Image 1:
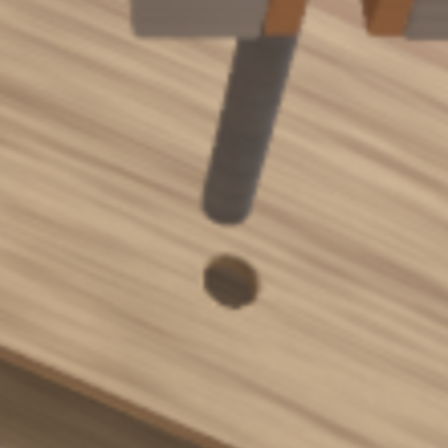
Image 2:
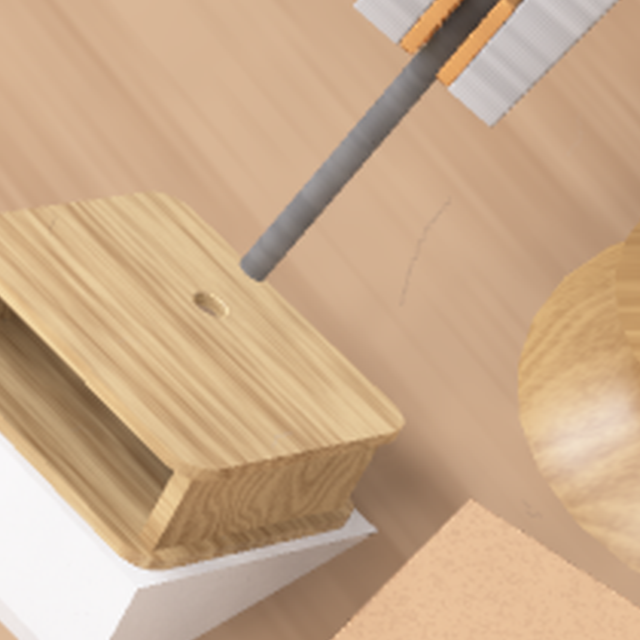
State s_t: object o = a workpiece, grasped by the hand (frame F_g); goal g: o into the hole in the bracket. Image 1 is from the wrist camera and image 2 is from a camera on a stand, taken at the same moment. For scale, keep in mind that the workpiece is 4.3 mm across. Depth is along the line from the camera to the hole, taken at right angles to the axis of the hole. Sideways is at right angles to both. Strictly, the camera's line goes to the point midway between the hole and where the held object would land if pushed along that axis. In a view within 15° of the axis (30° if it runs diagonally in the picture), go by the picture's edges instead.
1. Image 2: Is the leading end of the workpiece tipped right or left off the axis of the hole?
Left
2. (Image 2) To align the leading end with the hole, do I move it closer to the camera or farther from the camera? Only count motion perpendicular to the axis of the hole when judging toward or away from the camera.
Farther
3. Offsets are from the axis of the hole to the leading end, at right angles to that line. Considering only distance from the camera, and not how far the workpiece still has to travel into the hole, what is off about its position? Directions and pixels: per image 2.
It is too close to the camera
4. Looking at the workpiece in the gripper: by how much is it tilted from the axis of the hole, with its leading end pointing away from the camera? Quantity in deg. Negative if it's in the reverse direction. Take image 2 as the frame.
1
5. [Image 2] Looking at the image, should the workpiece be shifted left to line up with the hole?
Yes
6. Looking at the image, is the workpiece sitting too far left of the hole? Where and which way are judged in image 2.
No
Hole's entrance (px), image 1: (231, 281)
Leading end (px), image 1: (226, 203)
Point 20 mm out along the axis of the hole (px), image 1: (307, 167)
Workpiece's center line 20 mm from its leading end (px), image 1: (258, 76)
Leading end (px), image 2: (252, 270)
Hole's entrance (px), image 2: (210, 304)
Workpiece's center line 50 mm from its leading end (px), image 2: (466, 19)
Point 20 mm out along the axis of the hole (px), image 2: (270, 193)
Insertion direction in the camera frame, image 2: [-0.37, 0.76, 0.53]
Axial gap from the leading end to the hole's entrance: 9.4 mm
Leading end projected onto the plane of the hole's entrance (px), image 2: (224, 322)
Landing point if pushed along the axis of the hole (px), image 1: (194, 256)
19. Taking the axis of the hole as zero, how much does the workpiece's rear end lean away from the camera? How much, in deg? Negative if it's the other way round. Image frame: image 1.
-7
